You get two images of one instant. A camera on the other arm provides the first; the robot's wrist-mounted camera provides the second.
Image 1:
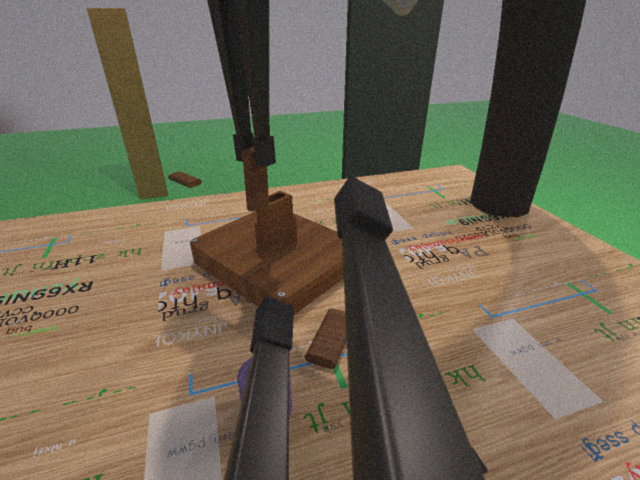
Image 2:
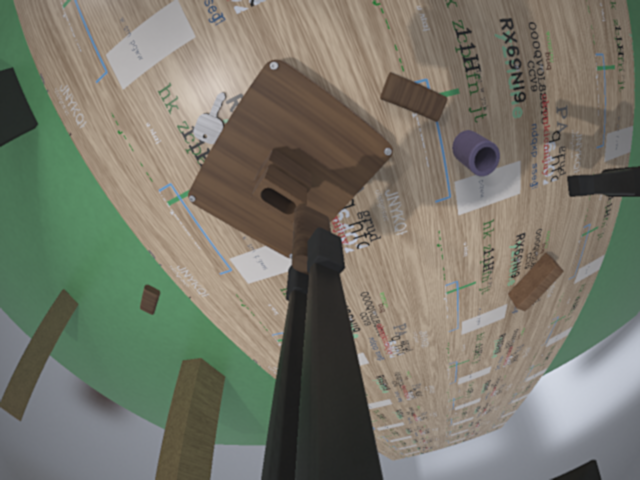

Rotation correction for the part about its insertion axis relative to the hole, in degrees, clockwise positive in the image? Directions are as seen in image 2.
+7

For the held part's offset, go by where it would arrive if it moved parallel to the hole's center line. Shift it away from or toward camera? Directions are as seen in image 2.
Toward

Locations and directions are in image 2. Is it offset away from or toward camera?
Away

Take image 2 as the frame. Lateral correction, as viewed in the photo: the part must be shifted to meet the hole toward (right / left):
Left
